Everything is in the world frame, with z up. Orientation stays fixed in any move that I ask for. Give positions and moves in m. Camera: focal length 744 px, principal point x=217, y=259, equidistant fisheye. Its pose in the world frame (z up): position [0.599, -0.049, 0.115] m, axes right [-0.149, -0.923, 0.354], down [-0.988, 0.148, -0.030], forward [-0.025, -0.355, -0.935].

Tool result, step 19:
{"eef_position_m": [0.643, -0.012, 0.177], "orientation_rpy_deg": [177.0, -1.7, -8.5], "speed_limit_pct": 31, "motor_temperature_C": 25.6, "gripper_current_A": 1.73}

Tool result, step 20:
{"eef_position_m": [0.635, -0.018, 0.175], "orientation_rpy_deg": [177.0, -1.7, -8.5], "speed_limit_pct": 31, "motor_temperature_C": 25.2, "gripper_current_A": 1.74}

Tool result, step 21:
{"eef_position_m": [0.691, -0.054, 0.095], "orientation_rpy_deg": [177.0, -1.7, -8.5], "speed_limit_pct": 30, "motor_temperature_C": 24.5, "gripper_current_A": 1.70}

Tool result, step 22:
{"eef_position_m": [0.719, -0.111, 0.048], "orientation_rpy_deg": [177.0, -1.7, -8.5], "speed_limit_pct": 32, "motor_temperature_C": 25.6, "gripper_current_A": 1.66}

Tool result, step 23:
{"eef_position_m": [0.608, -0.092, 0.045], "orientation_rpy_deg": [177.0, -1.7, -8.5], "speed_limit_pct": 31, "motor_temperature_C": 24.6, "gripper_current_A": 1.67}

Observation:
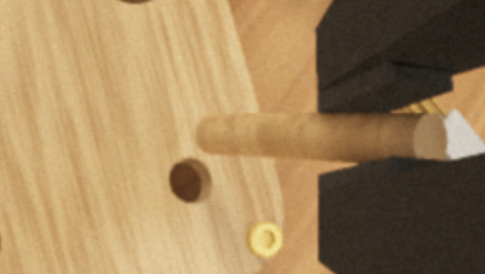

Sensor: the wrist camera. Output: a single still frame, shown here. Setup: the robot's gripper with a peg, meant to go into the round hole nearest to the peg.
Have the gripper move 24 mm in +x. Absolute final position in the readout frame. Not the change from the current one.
[0.632, -0.092, 0.045]

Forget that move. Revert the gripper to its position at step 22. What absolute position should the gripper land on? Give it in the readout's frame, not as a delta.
[0.719, -0.111, 0.048]

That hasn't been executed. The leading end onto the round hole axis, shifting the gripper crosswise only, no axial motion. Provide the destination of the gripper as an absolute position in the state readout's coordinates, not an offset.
[0.603, -0.091, 0.045]
